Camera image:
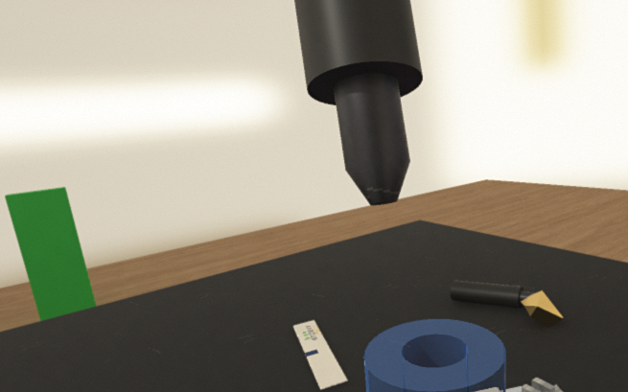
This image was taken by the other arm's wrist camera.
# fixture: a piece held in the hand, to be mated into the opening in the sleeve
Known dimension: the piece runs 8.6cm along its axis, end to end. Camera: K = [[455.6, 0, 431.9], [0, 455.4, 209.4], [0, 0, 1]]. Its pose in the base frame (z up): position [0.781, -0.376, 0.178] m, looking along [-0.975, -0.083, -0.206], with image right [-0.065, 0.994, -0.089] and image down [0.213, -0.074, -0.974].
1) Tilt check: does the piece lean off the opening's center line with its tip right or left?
Right
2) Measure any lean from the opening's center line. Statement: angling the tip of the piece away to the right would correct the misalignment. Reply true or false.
false
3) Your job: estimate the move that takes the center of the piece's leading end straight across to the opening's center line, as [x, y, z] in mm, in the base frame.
[-1.4, 7.4, -0.4]
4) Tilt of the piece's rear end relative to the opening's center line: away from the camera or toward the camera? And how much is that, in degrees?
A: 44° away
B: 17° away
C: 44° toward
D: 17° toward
B
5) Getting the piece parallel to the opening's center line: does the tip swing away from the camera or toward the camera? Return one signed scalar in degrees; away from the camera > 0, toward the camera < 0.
+17
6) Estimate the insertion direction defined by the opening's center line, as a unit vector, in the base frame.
[0.01, -0.06, -1.00]
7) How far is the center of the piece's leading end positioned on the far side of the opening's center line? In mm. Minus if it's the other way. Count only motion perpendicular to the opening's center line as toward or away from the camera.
-0.4
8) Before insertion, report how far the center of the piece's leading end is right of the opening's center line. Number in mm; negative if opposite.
-7.5
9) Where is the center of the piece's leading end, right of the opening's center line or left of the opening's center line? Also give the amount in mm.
Left, 7.5 mm
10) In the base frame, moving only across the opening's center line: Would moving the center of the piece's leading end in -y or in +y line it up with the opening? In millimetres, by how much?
+y, 7.4 mm
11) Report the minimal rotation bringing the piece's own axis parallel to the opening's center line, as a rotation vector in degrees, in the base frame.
[-9, 16, -1]
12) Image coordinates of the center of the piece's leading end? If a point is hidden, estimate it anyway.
(383, 202)
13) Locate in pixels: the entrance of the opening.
(434, 349)
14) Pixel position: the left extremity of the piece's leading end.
(370, 205)
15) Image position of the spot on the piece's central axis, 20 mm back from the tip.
(365, 84)
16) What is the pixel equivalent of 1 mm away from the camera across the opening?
2.9
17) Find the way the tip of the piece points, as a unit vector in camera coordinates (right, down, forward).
[0.16, 0.98, -0.08]
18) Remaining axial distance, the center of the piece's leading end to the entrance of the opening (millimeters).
26.7 mm
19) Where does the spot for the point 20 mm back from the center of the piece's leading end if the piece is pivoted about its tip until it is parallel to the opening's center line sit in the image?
(376, 74)
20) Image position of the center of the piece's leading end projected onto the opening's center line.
(429, 200)
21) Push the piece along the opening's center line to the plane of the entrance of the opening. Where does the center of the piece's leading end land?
(391, 353)
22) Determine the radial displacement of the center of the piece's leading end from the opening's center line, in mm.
7.5 mm
